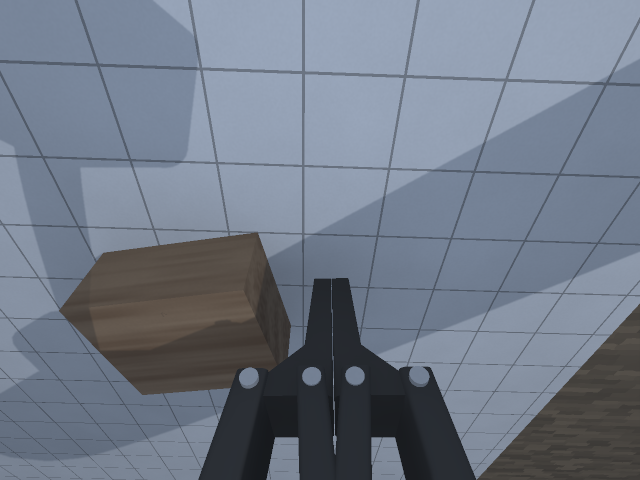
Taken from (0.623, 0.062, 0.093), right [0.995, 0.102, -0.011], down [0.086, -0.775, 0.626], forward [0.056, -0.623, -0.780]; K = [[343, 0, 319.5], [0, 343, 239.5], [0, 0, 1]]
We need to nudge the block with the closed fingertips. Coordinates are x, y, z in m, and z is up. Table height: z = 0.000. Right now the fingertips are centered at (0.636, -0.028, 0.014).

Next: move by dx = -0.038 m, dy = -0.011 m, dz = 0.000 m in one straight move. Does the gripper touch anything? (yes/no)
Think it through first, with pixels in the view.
Path of the gripper's tip: (331, 302) to (222, 314)
Height above the table: 0.014 m to 0.014 m
After 0.015 m, a finger hits the block at (272, 357).
Answer: yes

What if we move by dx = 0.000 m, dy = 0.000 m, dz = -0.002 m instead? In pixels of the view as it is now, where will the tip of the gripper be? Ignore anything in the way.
(331, 298)

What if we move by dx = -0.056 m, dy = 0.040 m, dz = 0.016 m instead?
(106, 222)

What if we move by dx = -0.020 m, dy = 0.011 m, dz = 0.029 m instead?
(259, 353)

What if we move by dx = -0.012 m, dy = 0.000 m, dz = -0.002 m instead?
(298, 294)
